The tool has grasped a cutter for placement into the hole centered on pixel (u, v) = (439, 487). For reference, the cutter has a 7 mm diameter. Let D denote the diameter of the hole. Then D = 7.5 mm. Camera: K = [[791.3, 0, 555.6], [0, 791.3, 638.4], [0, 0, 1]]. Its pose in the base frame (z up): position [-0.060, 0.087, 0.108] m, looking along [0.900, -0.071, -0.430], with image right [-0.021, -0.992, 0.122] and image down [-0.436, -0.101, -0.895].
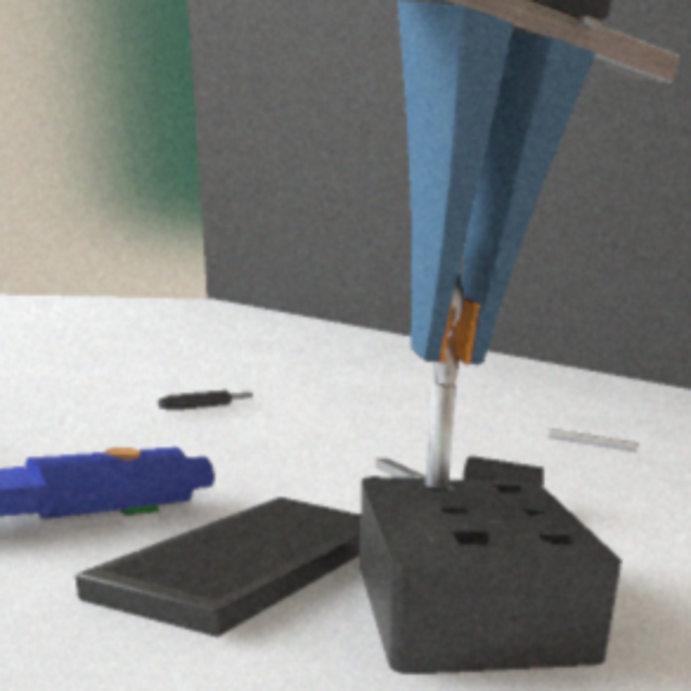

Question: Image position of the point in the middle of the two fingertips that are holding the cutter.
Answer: [447, 359]
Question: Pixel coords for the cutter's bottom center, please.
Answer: [436, 487]
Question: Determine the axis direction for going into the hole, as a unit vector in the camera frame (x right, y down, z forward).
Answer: [-0.12, 0.89, 0.43]
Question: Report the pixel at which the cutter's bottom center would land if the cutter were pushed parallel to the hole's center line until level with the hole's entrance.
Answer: [435, 497]
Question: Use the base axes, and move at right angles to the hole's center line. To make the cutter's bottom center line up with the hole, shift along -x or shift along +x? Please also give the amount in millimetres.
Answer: Hard to tell from this view: somewhere between 9.0 mm +x and 21.0 mm +x. A closer look or another angle would help.
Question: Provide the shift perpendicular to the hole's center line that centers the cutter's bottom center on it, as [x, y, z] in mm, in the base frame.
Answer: [11.8, 0.2, 0.0]
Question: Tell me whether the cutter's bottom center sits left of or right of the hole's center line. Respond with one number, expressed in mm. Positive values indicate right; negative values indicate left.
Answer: -1.0
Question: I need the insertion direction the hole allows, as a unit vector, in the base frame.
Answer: [0.00, 0.00, -1.00]
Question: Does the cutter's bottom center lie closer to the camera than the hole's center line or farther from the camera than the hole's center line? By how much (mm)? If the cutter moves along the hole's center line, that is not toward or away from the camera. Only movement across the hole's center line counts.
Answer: Can't tell exactly from this view: probably between 15.0 mm closer and 3.0 mm closer. I'd look again from closer, or from another side.
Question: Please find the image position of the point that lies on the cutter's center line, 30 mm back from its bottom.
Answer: [444, 380]
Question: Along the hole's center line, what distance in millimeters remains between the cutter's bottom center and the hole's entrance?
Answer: 3.2 mm
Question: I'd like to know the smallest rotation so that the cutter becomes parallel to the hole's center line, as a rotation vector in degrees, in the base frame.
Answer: [-1, -2, 0]
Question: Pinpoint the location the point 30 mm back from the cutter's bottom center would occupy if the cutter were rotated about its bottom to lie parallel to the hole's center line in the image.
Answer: [442, 380]
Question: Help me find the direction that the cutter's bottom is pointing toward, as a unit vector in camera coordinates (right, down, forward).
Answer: [-0.14, 0.91, 0.40]
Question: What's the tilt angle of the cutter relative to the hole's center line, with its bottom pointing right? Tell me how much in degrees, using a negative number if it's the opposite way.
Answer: -1
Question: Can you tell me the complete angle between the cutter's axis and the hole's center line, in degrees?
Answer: 2°
